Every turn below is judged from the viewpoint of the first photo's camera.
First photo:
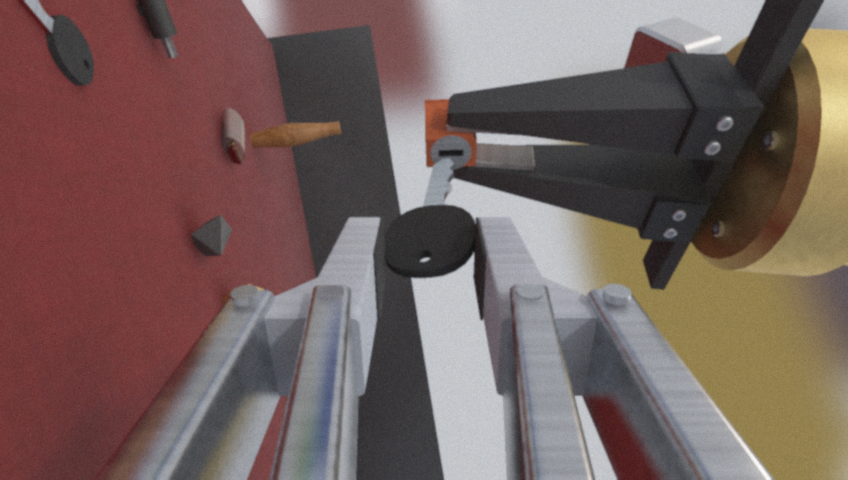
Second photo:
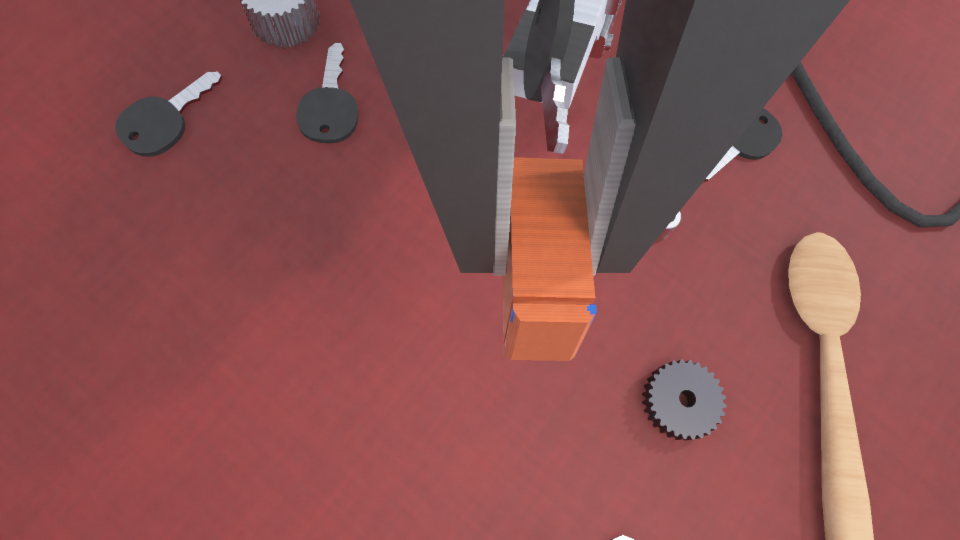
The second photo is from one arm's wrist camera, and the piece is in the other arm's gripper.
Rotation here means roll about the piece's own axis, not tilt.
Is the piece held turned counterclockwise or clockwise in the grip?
counterclockwise
